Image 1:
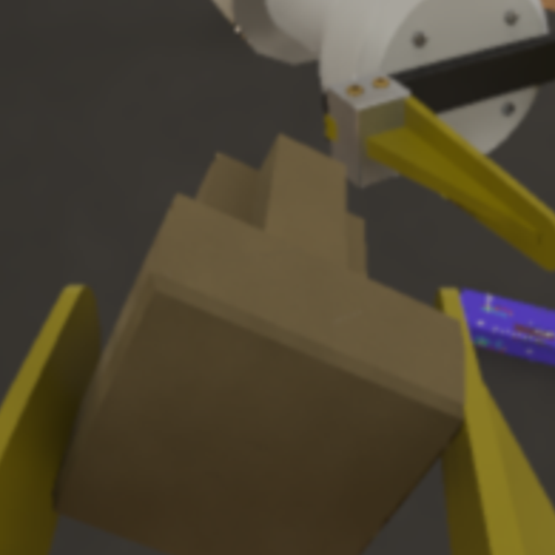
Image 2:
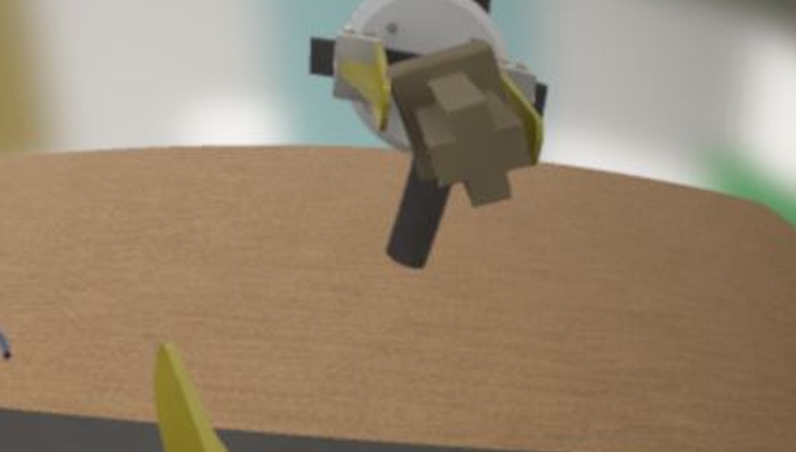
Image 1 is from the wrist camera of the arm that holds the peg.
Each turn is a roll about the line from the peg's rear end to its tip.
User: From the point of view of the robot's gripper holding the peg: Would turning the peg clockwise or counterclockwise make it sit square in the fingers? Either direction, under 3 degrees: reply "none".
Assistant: counterclockwise
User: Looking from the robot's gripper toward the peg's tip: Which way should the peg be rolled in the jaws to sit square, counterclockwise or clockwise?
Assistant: counterclockwise
